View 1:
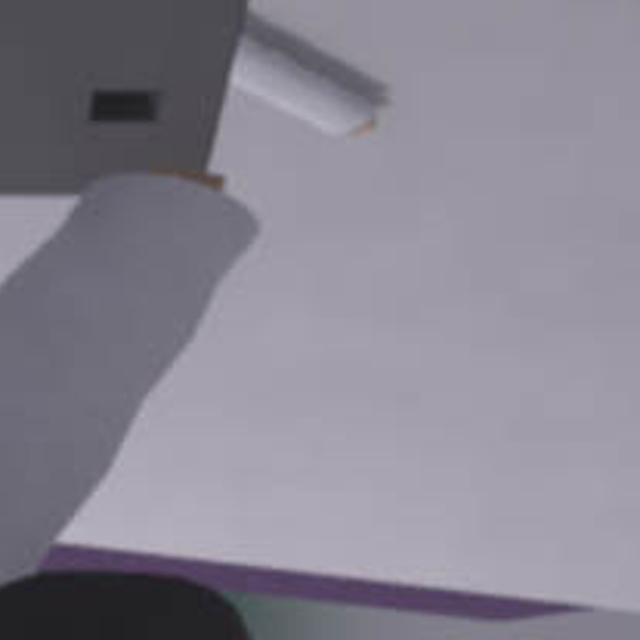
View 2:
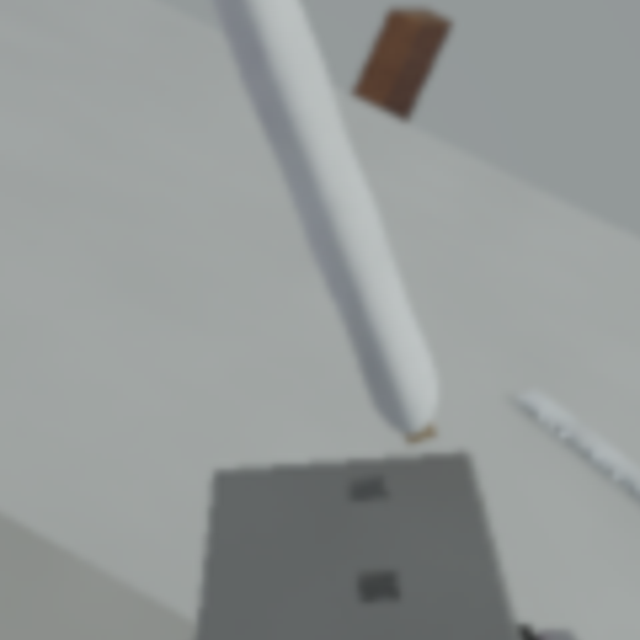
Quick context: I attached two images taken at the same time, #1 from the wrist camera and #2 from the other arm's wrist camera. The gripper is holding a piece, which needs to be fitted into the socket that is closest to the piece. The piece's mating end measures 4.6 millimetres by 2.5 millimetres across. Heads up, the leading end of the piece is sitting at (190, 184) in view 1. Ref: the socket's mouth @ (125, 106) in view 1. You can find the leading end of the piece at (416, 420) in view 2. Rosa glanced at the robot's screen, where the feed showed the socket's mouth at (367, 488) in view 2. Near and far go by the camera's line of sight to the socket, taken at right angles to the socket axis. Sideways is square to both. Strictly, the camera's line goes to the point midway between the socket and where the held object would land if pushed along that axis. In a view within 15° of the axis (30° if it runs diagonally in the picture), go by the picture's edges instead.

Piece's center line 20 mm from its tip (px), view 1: (103, 298)
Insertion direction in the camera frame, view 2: [0.09, 0.96, 0.25]
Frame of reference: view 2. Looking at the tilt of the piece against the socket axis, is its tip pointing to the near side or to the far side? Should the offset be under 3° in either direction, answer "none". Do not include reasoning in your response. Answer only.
Far side
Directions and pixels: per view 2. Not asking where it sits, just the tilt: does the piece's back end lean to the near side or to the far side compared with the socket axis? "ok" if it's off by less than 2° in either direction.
Near side
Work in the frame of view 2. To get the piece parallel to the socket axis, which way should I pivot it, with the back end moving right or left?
Right
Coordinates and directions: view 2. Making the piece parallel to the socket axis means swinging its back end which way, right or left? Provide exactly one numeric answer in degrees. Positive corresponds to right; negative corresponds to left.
12
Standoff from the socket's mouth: 3.6 mm
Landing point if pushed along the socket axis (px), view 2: (419, 463)
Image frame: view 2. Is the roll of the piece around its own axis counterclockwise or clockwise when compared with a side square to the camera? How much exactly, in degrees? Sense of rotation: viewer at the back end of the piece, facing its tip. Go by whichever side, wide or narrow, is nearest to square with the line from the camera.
Can't tell exactly from this view: probably between 36° clockwise and 7° counterclockwise. A closer look or another angle would help.
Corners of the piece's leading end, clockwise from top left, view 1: (159, 163), (226, 175), (222, 206), (155, 194)
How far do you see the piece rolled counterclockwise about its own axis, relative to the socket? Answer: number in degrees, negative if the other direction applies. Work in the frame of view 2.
4
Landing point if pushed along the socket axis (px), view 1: (179, 154)
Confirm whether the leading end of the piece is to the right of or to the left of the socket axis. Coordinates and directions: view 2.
Right
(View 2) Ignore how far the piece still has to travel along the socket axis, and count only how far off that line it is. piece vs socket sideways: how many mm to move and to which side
4.3 mm, left
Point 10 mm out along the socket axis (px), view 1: (155, 191)
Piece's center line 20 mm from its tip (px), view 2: (351, 250)
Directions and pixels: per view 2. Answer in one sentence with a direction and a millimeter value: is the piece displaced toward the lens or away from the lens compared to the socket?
It is displaced 4.6 mm away from the lens.
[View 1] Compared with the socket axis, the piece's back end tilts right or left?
Left
